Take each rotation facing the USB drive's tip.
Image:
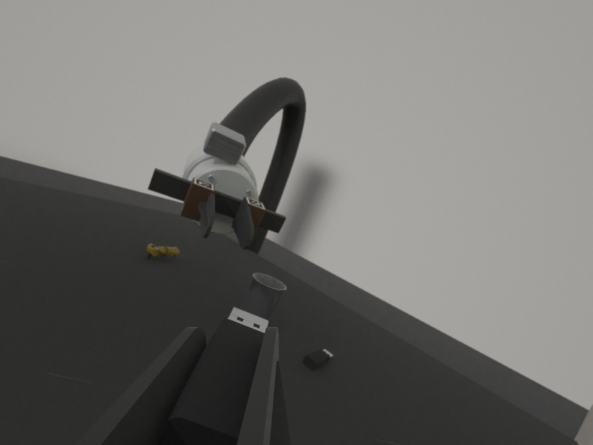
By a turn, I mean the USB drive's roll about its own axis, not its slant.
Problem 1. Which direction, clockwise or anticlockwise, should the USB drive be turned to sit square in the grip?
clockwise
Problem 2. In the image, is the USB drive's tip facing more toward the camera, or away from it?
away
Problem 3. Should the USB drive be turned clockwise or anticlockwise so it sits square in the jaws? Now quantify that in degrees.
23 deg clockwise
